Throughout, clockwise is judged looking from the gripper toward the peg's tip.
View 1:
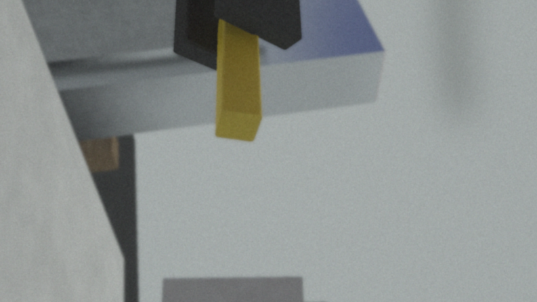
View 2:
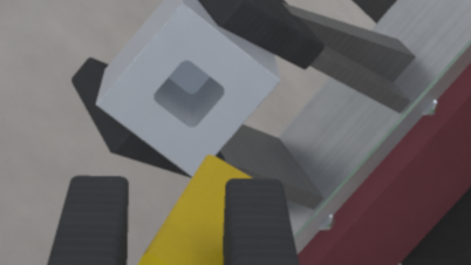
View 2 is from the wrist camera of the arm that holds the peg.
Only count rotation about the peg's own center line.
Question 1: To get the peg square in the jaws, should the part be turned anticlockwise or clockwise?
anticlockwise

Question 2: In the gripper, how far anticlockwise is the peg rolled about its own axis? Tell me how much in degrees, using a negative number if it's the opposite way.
-26.2
